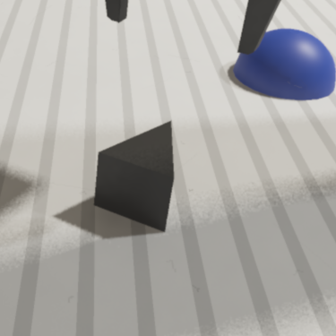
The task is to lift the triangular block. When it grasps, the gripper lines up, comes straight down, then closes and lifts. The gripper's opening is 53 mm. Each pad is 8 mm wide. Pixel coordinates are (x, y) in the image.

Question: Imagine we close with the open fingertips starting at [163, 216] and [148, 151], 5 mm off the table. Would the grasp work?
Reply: No
